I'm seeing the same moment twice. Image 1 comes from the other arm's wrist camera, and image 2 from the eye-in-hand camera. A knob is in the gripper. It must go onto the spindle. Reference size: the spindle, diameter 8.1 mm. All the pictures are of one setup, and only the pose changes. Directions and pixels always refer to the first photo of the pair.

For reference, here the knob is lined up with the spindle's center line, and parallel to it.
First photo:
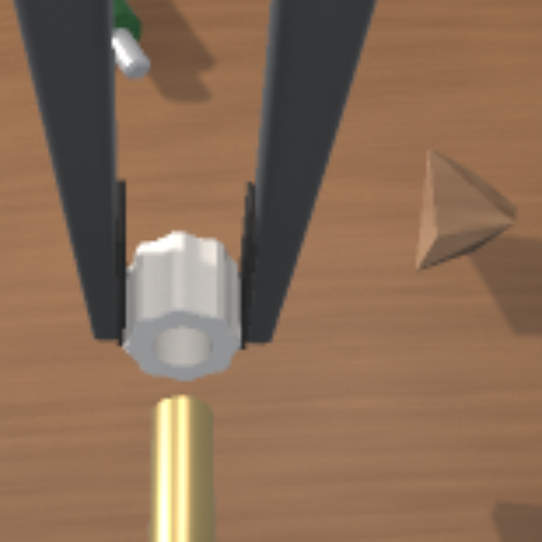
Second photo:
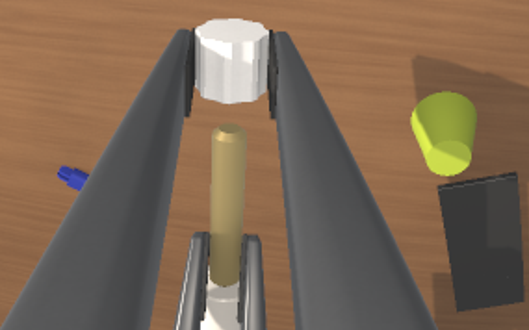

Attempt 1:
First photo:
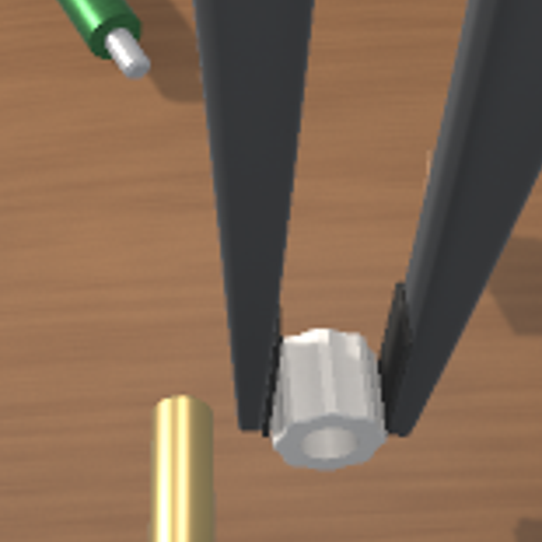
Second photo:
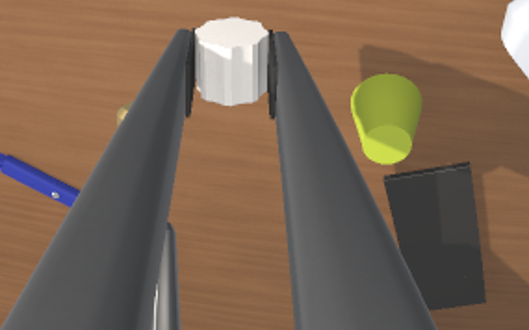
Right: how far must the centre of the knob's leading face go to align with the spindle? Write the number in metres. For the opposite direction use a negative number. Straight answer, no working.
-0.0198
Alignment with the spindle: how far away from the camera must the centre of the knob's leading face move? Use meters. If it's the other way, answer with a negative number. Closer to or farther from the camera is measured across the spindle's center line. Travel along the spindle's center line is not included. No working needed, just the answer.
-0.0111
